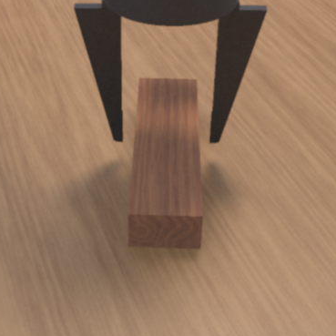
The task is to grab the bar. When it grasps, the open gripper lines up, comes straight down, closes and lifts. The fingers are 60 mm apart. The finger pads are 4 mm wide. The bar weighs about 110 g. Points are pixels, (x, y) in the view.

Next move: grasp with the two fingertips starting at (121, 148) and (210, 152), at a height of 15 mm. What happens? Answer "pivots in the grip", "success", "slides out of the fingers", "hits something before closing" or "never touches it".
success
